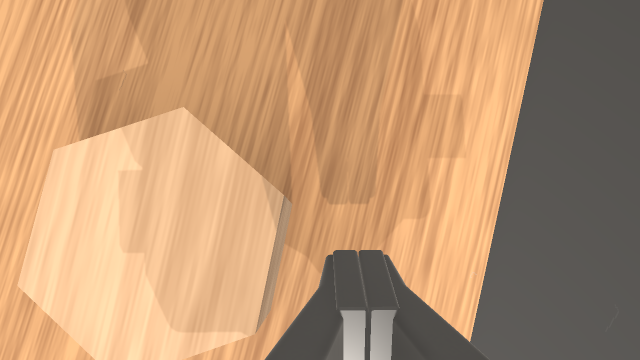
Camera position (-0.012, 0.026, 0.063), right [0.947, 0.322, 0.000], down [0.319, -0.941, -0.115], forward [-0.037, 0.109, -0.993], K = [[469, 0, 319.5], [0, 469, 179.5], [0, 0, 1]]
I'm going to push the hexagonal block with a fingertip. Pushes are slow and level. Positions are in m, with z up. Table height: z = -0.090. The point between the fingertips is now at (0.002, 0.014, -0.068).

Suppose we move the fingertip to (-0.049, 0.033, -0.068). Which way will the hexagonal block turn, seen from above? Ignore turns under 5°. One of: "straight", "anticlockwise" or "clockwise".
anticlockwise

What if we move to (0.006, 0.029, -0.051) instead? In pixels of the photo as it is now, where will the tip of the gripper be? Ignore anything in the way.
(396, 247)

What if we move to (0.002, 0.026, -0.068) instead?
(370, 250)

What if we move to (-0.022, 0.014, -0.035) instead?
(257, 273)
